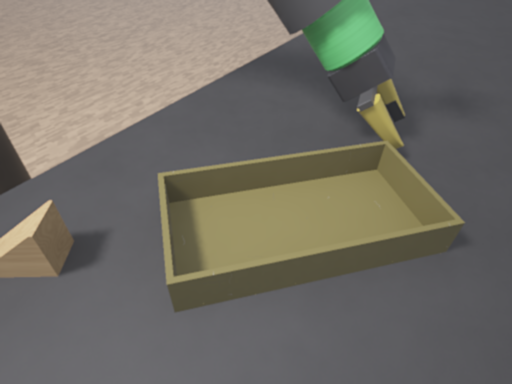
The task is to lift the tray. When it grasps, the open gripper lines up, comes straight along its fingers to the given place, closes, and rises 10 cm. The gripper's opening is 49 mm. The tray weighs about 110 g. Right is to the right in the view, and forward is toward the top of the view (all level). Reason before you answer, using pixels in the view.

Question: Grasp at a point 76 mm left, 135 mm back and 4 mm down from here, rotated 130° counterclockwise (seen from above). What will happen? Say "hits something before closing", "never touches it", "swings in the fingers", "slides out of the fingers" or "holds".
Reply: Open fingertips: (318, 250) and (377, 232)
Their height above the table: 10 mm
Way in: a finger hits the tray at (412, 233).
Answer: hits something before closing
